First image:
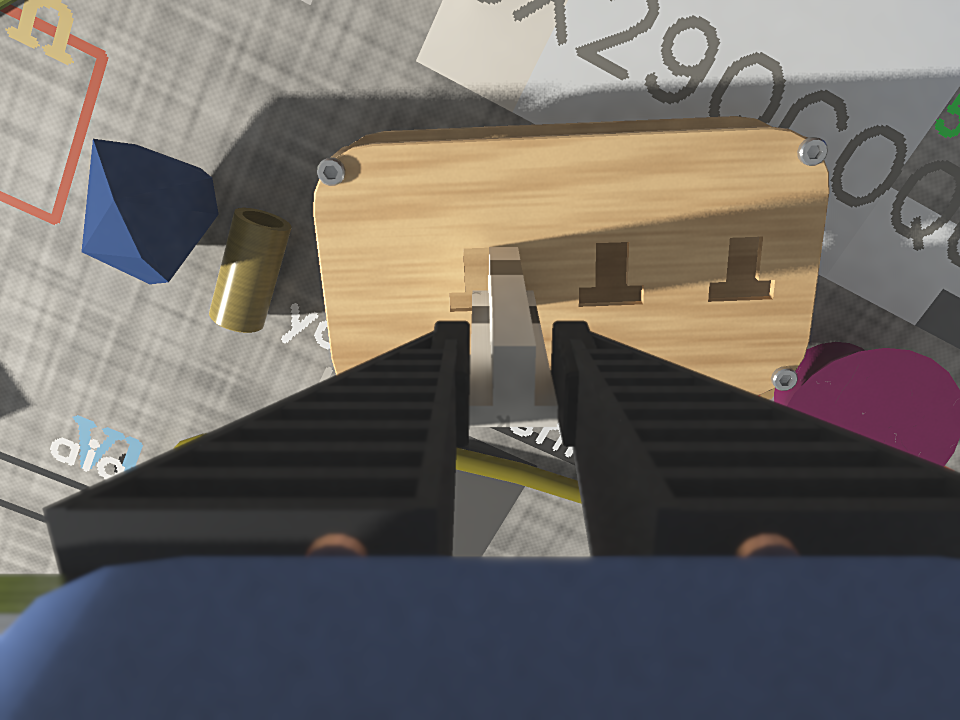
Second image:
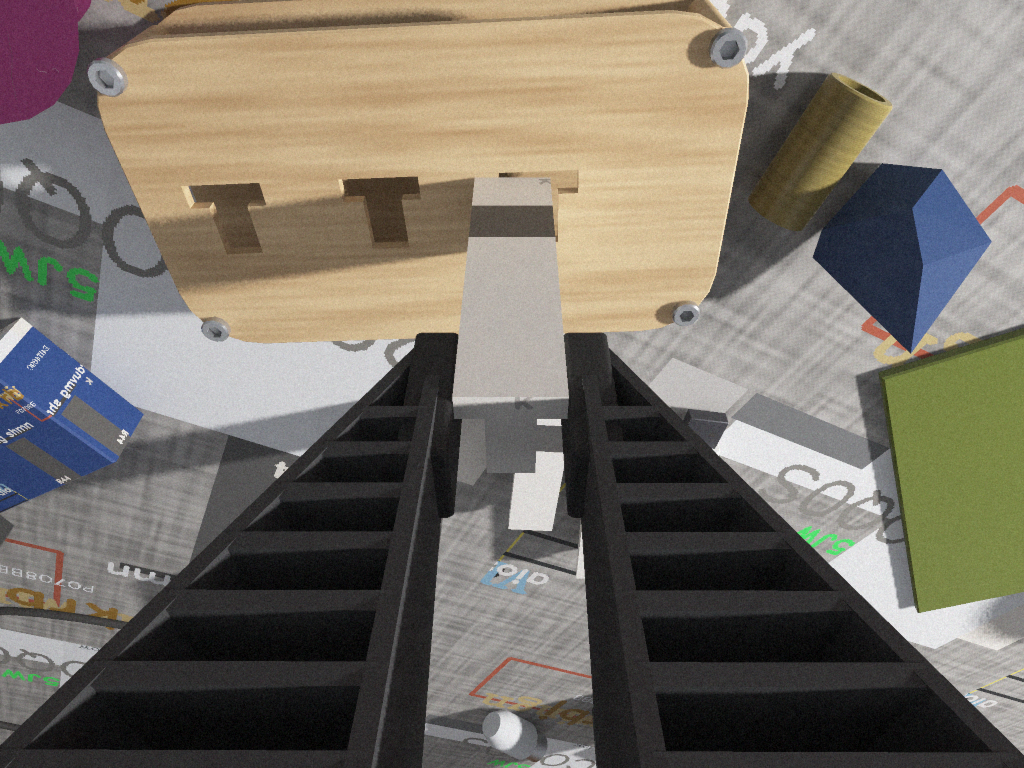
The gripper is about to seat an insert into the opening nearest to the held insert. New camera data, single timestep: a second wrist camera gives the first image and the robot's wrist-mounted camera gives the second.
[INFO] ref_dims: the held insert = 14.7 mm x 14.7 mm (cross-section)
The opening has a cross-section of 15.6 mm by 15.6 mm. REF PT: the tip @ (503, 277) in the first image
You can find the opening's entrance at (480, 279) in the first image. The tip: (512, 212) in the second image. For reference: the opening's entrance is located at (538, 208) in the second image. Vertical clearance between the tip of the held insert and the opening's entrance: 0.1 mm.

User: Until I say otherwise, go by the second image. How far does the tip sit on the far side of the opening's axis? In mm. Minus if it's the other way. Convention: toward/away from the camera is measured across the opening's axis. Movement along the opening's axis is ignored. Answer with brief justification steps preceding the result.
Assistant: The second image: tip at (512, 212), opening at (538, 208)
The first image: tip at (503, 277), opening at (480, 279)
Let g be the gap along the axis, d the offset away from the second image's camera, and s the offset to the right in the second image
s ≈ -5.3 mm
In the second image it looks 0.4 mm out along the axis: 0.46 g + 0.88 d + 0.04 s = 0.4
In the first image it looks -0.6 mm out along the axis: 0.29 g - 0.96 d + 0.02 s = -0.6
Solving: g = 0.2 mm, d = 0.6 mm
Answer: 0.6
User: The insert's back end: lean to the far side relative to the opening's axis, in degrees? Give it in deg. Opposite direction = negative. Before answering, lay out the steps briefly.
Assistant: If it were straight, the insert would be seen about 28° from end-on
It's seen about 28° from end-on
Its back end leans 28 - 28 = 0°
Answer: 0
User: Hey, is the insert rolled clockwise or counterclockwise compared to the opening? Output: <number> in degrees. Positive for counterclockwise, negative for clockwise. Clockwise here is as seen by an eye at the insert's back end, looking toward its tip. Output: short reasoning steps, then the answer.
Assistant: Across its tip, its midline runs from (476, 212) to (549, 212)
Matched to the opening, that would run from (476, 213) to (549, 210)
So it's rolled about 2° clockwise
Answer: -2
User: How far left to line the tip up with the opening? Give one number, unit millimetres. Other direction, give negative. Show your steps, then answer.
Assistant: Tip at (512, 212), opening at (538, 208)
Gap along the axis ≈ 0.1 mm
Pushed straight in, it lands at (512, 211)
Its miss has a component of 26.3 px left
Scale that way ≈ 4.97 px/mm
Offset = 26.3 / 4.97 = 5.3 mm
Answer: -5.3
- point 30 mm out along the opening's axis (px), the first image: (481, 323)
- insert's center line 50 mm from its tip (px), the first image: (511, 359)
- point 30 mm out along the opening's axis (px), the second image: (543, 294)
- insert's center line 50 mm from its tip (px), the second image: (511, 377)
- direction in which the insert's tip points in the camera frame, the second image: [0.00, -0.67, 0.74]
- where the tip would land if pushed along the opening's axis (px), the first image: (503, 276)
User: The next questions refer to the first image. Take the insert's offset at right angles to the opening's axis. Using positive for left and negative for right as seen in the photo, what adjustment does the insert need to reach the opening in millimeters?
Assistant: +5.3 mm
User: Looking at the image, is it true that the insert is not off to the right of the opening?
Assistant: No
